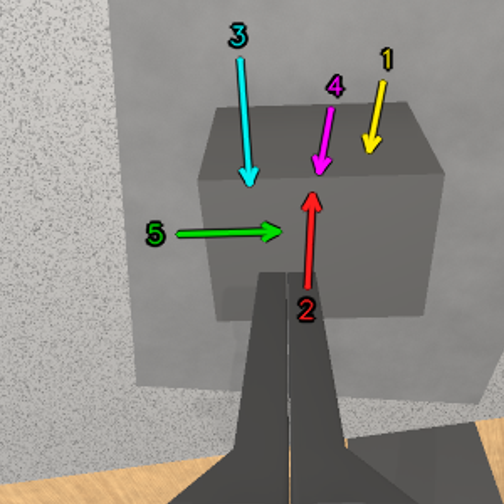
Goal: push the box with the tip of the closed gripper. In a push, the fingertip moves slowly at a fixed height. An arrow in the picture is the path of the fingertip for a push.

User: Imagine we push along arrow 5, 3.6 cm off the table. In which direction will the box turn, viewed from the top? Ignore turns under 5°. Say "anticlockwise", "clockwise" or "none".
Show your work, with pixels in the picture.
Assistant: The push goes from [178, 234] to [277, 231].
In the picture, it goes mostly right.
The center of mass is at [315, 207]. Projected to the push's height, it's at [314, 199].
The push's line passes below the center of mass.
Pushing right, below the center of mass, turns it counterclockwise.
Answer: anticlockwise
